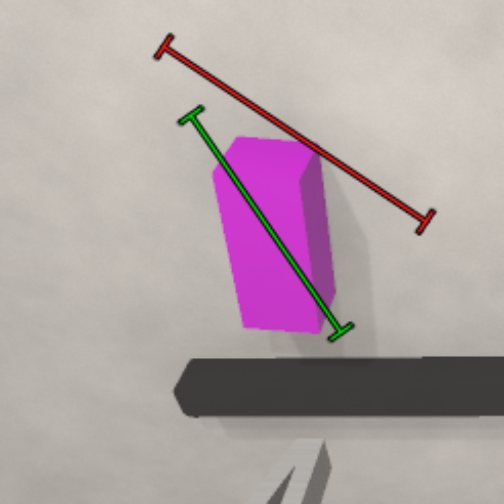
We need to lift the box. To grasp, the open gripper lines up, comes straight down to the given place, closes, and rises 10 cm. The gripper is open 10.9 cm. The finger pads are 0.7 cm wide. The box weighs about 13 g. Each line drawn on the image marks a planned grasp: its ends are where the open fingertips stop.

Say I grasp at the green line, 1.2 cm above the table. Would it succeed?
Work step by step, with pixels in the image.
Open fingertips: (190, 115) and (340, 332)
Way in: clear.
The fingers overlap it by 1.3 cm from their tips.
Width at the pads: 7.9 cm
Once gripped, the pads press on it head-on.
Weight: about 13 g
Center of mass: (279, 238), 0.3 cm horizontally from the middle of where it's gripped
The pads can hold that.
Answer: Yes
